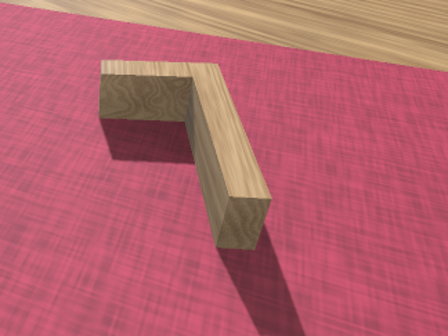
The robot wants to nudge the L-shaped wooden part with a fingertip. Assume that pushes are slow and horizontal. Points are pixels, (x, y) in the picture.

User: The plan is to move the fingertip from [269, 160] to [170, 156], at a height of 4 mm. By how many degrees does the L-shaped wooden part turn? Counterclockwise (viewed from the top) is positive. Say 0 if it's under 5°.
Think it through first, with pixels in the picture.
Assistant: In the picture, it goes mostly left.
The center of mass is at [191, 124]. Projected to the push's height, it's at [188, 139].
The push's line passes below the center of mass.
Pushing left, below the center of mass, turns it clockwise.
Answer: -37
